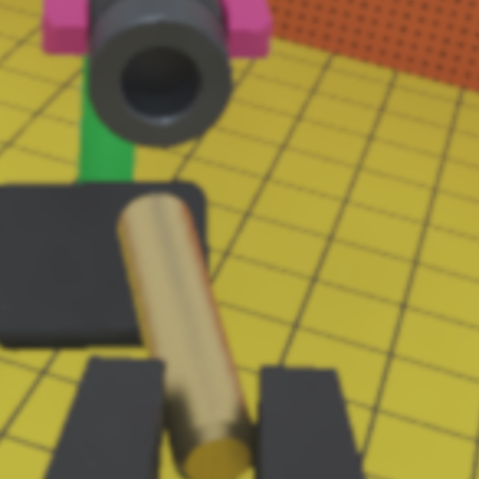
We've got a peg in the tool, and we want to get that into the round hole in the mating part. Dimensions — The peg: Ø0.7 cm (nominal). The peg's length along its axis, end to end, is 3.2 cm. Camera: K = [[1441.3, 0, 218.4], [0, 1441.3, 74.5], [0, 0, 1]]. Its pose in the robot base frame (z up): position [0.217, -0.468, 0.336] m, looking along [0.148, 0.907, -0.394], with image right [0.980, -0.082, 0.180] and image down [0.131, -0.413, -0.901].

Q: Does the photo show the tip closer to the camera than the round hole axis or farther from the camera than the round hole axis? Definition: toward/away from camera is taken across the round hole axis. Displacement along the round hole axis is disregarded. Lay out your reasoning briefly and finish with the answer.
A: Tip at x=153, y=219, round hole at x=160, y=85
Gap along the axis ≈ 23.7 mm
Pushed straight in, it lands at x=144, y=111
Its miss has a component of 24.4 px farther from the camera
Scale that way ≈ 8.09 px/mm
Offset = 24.4 / 8.09 = 3.0 mm
Answer: Farther

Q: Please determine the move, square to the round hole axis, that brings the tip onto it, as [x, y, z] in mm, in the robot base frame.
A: [1.2, 0.0, 3.4]

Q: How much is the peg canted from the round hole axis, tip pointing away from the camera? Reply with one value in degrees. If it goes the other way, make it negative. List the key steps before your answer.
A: If it were straight, the peg would be seen about 31° from end-on
It's seen about 37° from end-on
Its back end leans 37 - 31 = 6° farther from the camera, so its tip points closer to the camera
Answer: -6

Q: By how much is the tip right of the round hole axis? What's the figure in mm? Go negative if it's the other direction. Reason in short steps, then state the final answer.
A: Tip at x=153, y=219, round hole at x=160, y=85
Gap along the axis ≈ 23.7 mm
Pushed straight in, it lands at x=144, y=111
Its miss has a component of 17.9 px left
Scale that way ≈ 8.99 px/mm
Offset = 17.9 / 8.99 = 2.0 mm
Answer: -2.0

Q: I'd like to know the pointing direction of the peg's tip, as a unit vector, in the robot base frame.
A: [-0.13, 0.99, 0.08]

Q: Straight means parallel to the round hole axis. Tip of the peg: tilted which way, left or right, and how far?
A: 6° to the left

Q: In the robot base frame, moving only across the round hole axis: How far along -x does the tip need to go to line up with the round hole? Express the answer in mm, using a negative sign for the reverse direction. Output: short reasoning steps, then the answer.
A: Move right ≈ 2.0 mm, along [0.97, 0.00, 0.24]
Move farther from the camera ≈ -3.0 mm, along [0.24, 0.01, -0.97]
x: 2.0 × 0.97 + -3.0 × 0.24 = 1.2 mm
Answer: -1.2

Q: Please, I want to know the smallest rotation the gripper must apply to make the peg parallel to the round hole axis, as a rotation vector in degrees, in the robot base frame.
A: [-4, 0, -8]

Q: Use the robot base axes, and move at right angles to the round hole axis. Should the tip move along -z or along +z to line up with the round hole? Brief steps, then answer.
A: Move right ≈ 2.0 mm, along [0.97, 0.00, 0.24]
Move farther from the camera ≈ -3.0 mm, along [0.24, 0.01, -0.97]
z: 2.0 × 0.24 + -3.0 × -0.97 = 3.4 mm
Answer: +z

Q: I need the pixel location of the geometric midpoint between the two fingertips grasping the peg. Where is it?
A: x=210, y=414

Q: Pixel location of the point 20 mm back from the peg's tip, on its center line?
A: x=190, y=356

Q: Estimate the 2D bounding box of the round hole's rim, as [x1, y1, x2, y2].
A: [121, 49, 199, 120]

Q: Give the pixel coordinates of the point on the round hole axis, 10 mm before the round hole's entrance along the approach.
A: x=164, y=125

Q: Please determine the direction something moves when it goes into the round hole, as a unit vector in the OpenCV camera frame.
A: [-0.08, -0.42, 0.90]
